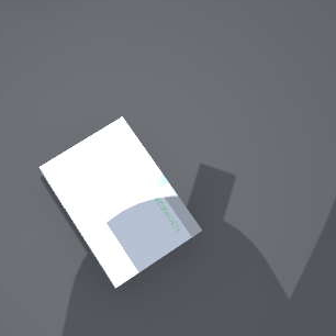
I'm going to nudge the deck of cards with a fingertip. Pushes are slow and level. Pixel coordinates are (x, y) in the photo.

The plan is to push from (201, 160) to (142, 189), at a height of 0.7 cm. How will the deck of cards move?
It slides along with almost no turn.
